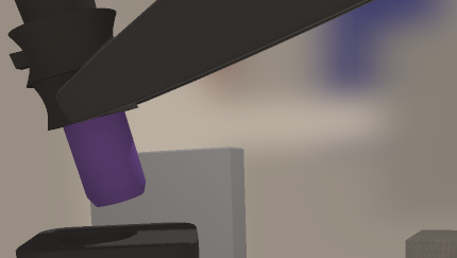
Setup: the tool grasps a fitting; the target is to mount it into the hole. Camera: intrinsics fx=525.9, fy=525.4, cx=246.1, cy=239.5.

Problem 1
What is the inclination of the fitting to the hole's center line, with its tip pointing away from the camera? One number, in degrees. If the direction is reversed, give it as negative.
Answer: 1
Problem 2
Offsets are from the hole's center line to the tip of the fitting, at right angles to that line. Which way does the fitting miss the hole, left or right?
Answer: right
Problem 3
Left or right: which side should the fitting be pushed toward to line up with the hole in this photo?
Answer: left
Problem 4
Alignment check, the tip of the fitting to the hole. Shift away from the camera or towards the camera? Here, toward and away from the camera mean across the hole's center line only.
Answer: Towards
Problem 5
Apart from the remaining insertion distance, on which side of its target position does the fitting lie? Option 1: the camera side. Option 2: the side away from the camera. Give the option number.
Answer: 2
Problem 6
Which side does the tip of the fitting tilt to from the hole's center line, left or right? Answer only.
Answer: Right
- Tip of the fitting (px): (120, 199)
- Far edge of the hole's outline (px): (97, 230)
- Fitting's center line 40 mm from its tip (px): (61, 17)
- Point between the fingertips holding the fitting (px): (73, 110)
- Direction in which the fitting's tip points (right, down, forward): [0.24, 0.93, 0.27]
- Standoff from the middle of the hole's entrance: 7.8 mm
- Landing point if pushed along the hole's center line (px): (122, 232)
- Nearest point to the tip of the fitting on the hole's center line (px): (93, 202)
